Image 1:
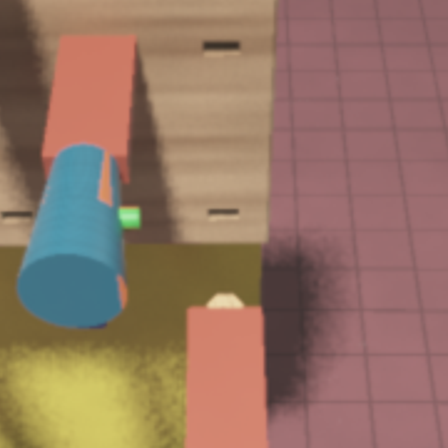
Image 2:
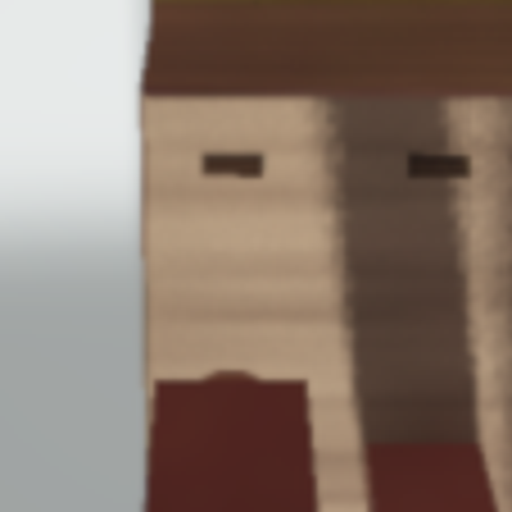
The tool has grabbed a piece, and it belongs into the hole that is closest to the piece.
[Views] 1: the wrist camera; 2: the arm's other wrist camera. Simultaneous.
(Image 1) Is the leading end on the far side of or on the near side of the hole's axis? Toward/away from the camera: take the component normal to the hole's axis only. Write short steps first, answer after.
Image 1: leading end at (225, 296), hole at (223, 214)
Image 2: leading end at (231, 376), hole at (232, 165)
Let g be the gap along the axis, d the offset away from image 1's camera, and s the offset to the right in image 1
s ≈ 0.0 mm
In image 1 it looks 13.2 mm out along the axis: 0.62 g + 0.78 d = 13.2
In image 2 it looks 17.1 mm out along the axis: 0.37 g - 0.93 d = 17.1
Solving: g = 29.6 mm, d = -6.6 mm
Answer: Near side

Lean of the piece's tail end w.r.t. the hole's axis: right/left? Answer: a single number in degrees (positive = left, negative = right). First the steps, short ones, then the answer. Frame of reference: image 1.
Leading end at (225, 296)
30 mm back along its center line: (226, 437)
If it were straight, that would be at (227, 435)
The difference has a component of 0.6 px left
At about 6.58 px/mm, that's 0.6 / 6.58 = 0.1 mm
Its tail end leans asin(0.1 / 30) = 0° that way
Answer: 0

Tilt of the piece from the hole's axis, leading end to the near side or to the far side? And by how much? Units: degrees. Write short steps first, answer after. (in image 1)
Leading end at (225, 296)
30 mm back along its center line: (226, 437)
If it were straight, that would be at (227, 435)
The difference has a component of 1.9 px to the far side
At about 4.12 px/mm, that's 1.9 / 4.12 = 0.5 mm
Its tail end leans asin(0.5 / 30) = 1° that way, so its leading end points to the near side
Answer: Near side, 1 deg

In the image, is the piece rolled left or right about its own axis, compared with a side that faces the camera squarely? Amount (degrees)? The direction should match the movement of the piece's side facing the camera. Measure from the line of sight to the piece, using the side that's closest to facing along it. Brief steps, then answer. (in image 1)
Across its leading end, its midline runs from (217, 296) to (232, 296)
Square to the camera, that would run from (217, 296) to (232, 296)
So it's rolled about 0°
Answer: 0 deg

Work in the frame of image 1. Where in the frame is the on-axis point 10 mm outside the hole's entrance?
(224, 249)

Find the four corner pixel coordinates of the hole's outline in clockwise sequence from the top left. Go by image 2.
(200, 152), (264, 153), (263, 177), (200, 176)

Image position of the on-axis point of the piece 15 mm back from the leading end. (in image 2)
(231, 473)

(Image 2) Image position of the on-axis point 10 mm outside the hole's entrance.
(232, 206)

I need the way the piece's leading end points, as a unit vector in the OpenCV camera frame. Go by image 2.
[0.00, -0.39, 0.92]

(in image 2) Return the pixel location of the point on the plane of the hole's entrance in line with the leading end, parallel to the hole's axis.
(231, 228)

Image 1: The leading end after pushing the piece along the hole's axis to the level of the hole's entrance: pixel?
(223, 185)
